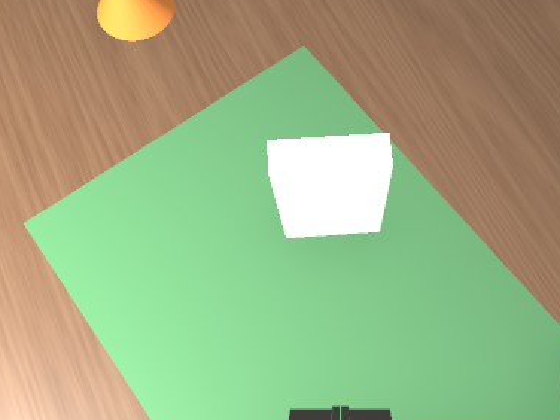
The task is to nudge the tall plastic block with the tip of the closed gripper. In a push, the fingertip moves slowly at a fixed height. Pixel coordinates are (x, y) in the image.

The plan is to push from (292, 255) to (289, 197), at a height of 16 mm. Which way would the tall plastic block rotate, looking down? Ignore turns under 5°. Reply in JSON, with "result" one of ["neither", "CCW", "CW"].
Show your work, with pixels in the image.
In the image, it goes mostly up.
The center of mass is at (331, 192). Projected to the push's height, it's at (332, 213).
The push's line passes left of the center of mass.
Pushing up, left of the center of mass, turns it clockwise.
Answer: {"result": "CW"}
